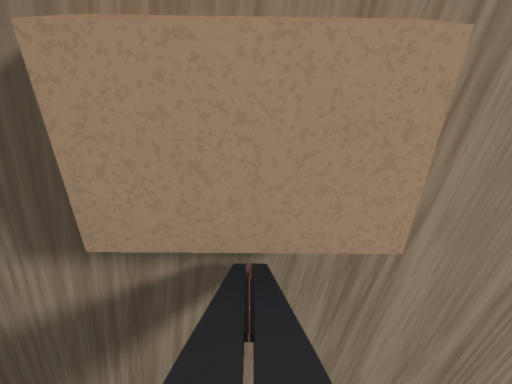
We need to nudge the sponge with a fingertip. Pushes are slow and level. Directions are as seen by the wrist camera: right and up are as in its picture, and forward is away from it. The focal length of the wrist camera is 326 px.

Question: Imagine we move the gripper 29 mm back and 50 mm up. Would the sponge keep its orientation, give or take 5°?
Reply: Yes.

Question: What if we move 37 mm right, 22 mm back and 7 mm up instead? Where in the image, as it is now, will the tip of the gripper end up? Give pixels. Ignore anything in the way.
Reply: (364, 261)

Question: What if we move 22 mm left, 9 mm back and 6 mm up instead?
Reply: (189, 256)
